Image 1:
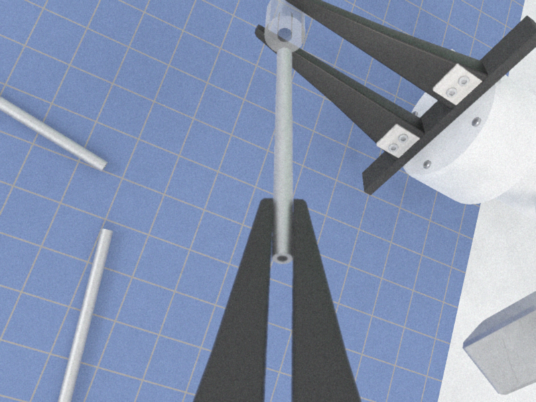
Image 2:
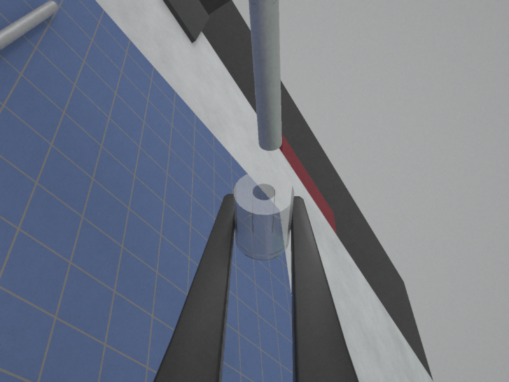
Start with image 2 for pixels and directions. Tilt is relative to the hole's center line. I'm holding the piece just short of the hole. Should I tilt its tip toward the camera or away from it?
Toward the camera.
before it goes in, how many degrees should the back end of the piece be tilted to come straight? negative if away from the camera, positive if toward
-3°
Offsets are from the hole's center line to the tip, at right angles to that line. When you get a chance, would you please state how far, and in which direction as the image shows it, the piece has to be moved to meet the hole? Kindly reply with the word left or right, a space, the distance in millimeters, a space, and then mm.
left 1.3 mm
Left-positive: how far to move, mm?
1.3 mm
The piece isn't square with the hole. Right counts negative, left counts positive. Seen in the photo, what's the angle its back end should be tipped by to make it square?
-4°
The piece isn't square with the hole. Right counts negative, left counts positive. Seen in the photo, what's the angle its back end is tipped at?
4°
